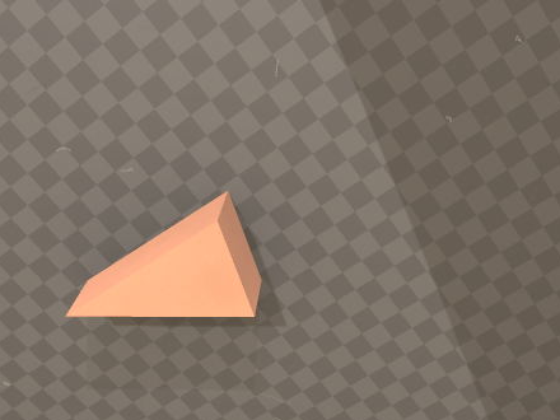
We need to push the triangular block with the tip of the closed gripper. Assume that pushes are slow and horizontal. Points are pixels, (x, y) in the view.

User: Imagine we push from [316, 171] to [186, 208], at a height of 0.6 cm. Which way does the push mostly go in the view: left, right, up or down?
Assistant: left

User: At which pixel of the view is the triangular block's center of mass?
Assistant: [185, 268]

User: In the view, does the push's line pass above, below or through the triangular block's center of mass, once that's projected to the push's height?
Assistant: Above it

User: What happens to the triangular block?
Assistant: It slides, and turns counterclockwise by about 35° (seen from above).
